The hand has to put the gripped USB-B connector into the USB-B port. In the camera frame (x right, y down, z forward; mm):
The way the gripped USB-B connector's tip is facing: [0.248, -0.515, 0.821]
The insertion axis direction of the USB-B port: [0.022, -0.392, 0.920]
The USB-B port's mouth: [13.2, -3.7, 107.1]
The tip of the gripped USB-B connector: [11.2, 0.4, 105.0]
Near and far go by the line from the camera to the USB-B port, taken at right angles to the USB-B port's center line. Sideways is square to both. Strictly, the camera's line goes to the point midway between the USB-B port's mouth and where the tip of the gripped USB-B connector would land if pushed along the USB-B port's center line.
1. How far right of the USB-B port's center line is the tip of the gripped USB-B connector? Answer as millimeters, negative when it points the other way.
-2.6

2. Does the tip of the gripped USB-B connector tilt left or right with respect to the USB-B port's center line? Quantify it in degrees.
right, 15°

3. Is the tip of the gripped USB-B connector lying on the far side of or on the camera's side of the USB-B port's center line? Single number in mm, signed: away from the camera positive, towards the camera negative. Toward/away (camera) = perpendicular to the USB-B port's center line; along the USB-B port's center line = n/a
2.4

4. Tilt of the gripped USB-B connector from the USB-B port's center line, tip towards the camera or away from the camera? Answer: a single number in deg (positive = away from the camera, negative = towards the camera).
-5
